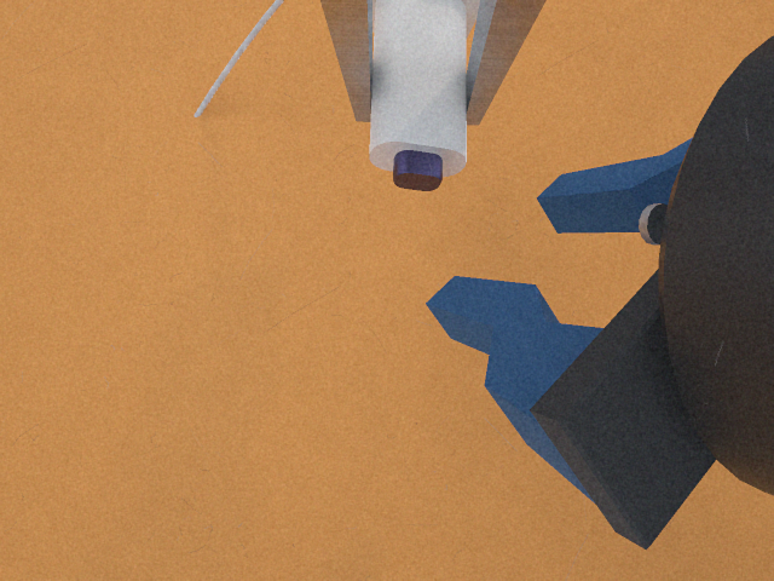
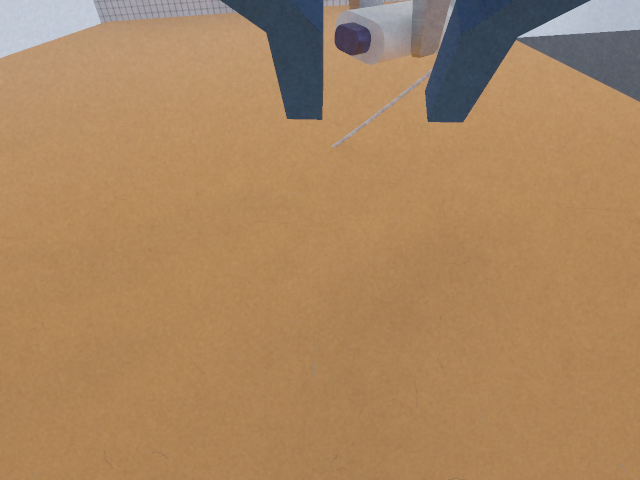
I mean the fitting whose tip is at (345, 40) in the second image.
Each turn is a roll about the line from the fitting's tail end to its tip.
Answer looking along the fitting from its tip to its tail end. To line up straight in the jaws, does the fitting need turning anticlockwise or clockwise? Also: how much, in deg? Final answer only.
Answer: Anticlockwise, 12°
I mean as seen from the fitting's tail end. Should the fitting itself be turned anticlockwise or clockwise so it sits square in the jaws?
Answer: Clockwise
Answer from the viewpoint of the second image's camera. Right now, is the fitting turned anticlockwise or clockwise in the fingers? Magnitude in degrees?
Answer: Clockwise, 12°
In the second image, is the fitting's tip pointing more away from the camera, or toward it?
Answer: Toward
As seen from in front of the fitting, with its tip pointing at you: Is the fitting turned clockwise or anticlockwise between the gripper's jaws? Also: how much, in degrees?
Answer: Clockwise, 12°
